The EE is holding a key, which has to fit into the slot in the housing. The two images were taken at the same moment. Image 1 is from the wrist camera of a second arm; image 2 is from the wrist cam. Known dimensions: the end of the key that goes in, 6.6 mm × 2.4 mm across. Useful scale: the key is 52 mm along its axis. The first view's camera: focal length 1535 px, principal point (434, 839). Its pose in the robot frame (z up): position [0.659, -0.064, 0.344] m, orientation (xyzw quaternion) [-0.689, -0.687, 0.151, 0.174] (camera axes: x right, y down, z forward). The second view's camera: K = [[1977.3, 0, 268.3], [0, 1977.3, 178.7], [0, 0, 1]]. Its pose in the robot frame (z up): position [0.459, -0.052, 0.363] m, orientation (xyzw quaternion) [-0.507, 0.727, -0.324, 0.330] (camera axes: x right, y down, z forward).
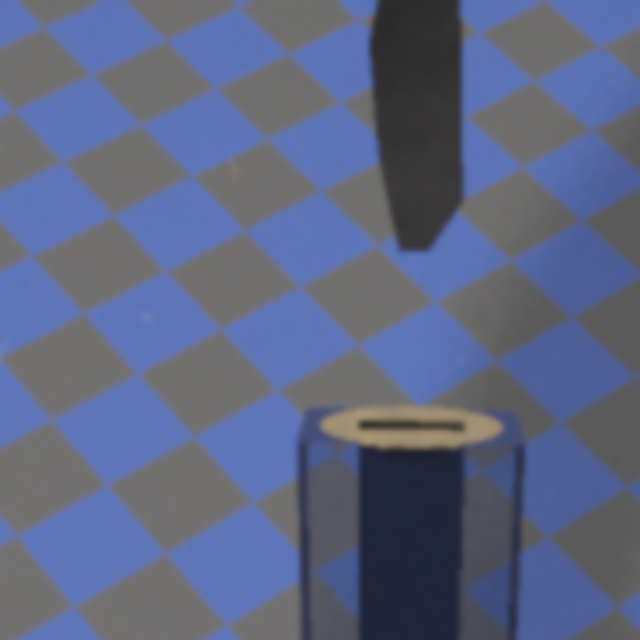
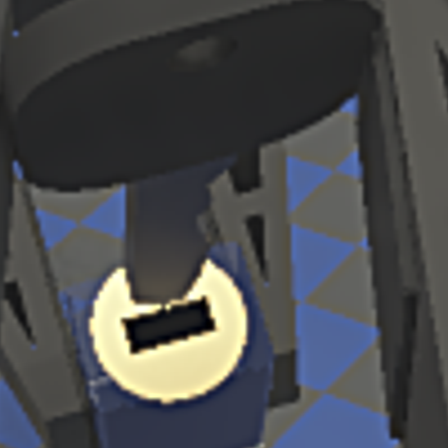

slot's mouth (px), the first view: (411, 426)
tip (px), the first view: (413, 250)
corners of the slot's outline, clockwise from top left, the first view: (359, 420), (464, 422), (465, 432), (357, 430)
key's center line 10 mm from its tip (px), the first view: (409, 80)
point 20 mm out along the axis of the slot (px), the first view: (415, 103)
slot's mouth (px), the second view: (169, 325)
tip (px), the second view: (168, 289)
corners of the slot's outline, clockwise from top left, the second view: (120, 319), (207, 295), (217, 331), (131, 355)
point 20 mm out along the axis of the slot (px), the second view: (166, 250)
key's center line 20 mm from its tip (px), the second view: (177, 200)
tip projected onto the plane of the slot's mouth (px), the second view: (170, 329)
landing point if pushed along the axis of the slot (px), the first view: (411, 425)
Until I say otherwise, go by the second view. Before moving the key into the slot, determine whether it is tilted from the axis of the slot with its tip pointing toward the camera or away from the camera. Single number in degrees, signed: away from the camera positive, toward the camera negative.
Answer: -1
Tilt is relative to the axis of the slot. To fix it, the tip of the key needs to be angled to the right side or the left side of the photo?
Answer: It needs to be angled to the right side.
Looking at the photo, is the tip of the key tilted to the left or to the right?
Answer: To the left.
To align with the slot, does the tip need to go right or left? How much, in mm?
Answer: 0 mm
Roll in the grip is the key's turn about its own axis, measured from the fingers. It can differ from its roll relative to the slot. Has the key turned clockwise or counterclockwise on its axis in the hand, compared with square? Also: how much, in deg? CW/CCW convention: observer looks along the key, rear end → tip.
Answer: 17° counterclockwise
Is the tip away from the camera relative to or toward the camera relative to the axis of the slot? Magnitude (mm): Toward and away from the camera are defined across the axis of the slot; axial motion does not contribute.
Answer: 0 mm
